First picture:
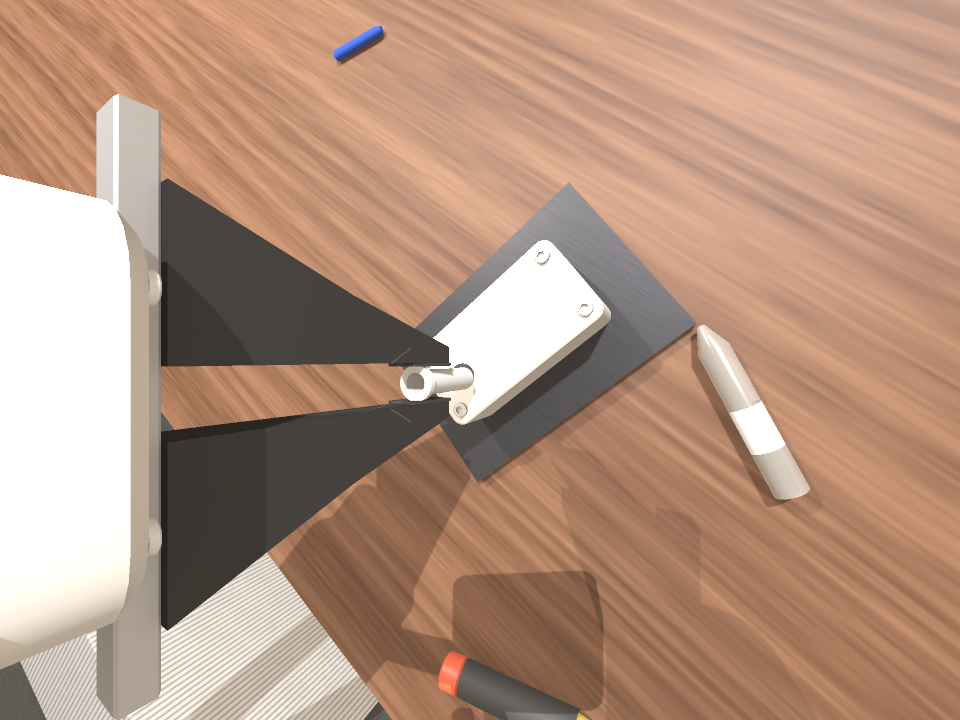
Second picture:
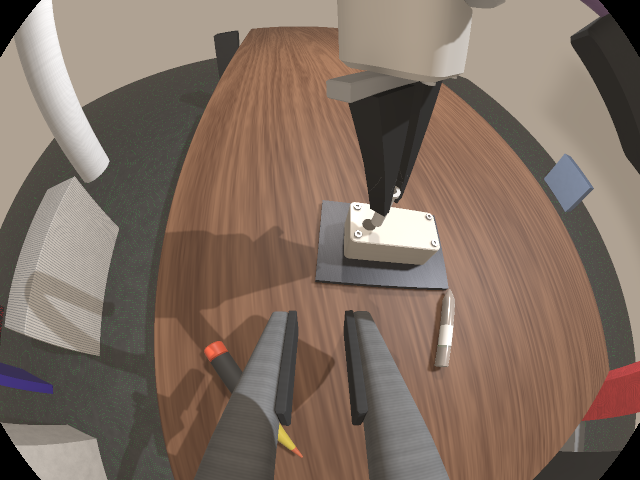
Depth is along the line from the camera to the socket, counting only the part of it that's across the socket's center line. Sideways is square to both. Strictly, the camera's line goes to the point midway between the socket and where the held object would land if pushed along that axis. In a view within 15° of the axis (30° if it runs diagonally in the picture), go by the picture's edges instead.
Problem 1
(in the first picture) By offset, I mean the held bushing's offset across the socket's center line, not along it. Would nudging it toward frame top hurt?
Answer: No

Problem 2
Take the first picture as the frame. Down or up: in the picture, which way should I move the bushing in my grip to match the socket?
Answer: up

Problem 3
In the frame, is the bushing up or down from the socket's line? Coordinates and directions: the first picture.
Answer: It's down from the line in the frame.

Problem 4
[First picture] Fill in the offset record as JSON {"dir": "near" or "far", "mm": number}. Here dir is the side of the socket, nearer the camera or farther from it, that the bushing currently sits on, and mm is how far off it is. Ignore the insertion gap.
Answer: {"dir": "near", "mm": 4.3}

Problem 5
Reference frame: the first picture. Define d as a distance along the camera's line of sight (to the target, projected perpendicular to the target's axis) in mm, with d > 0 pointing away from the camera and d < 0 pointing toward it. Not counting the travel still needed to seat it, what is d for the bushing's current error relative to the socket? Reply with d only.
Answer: -4.3

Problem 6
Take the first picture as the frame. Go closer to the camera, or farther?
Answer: Farther.
